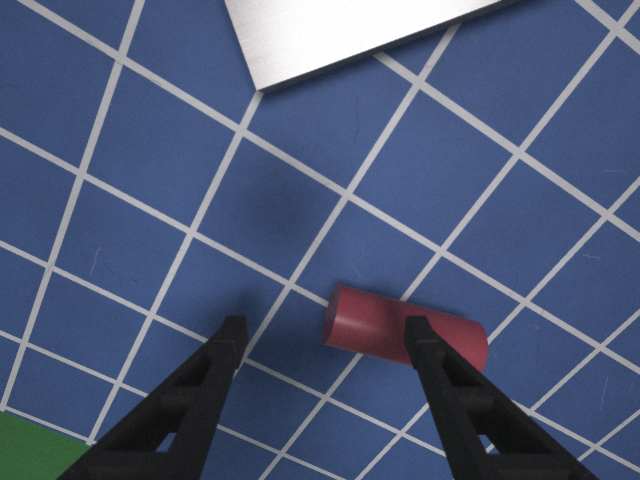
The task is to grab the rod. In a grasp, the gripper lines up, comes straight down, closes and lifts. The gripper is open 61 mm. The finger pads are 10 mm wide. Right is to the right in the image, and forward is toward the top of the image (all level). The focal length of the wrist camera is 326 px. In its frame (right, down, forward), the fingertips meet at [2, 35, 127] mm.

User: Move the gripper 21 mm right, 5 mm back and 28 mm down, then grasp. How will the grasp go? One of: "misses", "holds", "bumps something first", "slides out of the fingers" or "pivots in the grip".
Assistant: slides out of the fingers

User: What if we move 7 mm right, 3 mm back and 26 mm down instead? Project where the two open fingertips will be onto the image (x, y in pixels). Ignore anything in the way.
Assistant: [274, 301] and [404, 301]

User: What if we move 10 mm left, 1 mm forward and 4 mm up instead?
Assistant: [219, 331] and [380, 331]

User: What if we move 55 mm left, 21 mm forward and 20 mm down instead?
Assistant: [125, 258] and [267, 258]
